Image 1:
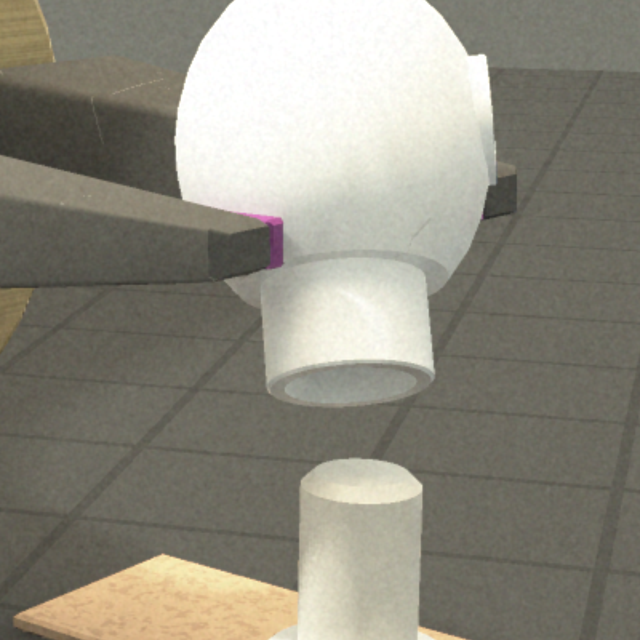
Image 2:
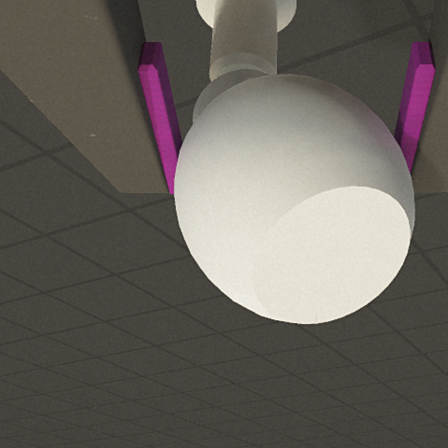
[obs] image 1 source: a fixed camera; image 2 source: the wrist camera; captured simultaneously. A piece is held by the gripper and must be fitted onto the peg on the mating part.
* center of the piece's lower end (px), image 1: (350, 385)
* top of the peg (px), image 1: (361, 472)
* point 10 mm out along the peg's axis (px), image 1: (364, 368)
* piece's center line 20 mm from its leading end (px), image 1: (334, 185)
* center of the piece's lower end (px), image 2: (240, 113)
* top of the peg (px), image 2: (242, 81)
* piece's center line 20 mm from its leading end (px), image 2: (282, 178)
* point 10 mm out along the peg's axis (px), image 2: (240, 129)
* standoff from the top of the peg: 0.81 cm
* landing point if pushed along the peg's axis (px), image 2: (242, 75)
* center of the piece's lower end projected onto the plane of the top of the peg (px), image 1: (348, 468)
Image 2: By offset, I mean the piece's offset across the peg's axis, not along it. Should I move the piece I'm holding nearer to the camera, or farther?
I should move it farther.
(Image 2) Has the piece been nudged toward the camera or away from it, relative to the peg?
Toward it
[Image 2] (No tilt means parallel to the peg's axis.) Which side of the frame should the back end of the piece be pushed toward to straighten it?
Left
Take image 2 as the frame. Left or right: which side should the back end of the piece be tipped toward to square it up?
Left
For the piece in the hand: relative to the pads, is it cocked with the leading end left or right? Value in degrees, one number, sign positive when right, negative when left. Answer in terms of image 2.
-20
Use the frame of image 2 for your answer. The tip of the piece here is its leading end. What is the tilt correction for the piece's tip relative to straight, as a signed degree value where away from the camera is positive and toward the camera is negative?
-26°
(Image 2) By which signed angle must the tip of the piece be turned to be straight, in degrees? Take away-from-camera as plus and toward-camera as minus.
-26°
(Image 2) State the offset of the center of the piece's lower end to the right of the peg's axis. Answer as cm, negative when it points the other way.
-0.01
